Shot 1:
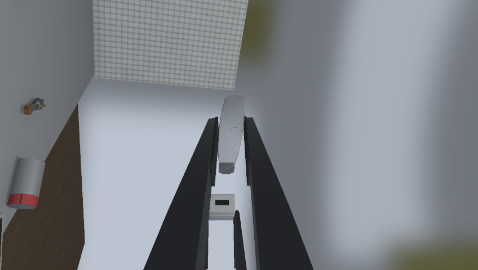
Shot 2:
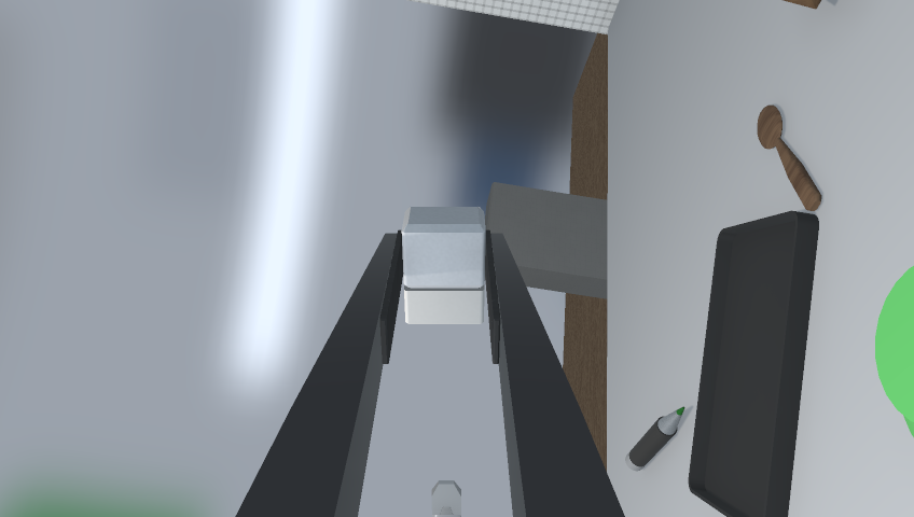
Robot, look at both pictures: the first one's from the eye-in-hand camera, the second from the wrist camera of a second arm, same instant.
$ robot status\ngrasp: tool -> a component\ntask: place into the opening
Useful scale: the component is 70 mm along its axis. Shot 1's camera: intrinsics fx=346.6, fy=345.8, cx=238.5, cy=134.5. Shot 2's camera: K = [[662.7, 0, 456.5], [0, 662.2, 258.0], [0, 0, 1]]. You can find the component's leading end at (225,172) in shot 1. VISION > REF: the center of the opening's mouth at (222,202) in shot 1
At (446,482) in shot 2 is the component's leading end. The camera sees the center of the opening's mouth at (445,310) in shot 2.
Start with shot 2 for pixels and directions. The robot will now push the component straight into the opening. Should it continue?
Yes. It's lined up and straight, so push it straight in.
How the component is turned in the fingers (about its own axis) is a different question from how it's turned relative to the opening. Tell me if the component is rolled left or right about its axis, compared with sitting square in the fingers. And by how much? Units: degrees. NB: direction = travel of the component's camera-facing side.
0 deg
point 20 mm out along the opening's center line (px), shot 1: (223,193)
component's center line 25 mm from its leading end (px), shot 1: (228,152)
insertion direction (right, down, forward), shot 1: [-0.08, 0.47, 0.88]
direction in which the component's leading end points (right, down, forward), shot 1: [-0.08, 0.47, 0.88]
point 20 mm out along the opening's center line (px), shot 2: (445,380)
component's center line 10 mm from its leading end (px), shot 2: (446,509)
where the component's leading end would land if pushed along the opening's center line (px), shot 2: (444,310)
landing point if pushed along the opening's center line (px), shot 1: (222,202)
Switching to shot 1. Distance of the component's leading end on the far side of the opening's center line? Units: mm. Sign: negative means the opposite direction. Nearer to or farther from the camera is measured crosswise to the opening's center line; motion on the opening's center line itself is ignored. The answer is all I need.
0.0
